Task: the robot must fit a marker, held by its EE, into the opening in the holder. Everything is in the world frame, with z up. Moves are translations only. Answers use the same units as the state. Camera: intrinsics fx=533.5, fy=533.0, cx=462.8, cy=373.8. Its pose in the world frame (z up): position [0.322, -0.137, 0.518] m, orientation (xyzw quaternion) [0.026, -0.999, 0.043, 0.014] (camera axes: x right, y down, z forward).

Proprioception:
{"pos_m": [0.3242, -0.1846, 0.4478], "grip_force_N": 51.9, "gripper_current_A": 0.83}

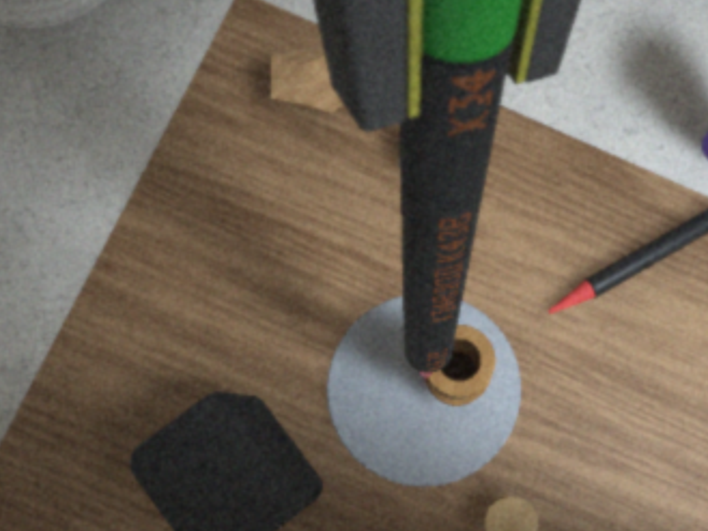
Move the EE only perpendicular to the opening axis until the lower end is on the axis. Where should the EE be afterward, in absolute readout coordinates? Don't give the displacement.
[0.3126, -0.1913, 0.4478]

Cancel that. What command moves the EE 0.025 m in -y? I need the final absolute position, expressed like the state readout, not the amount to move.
[0.3242, -0.2096, 0.4478]
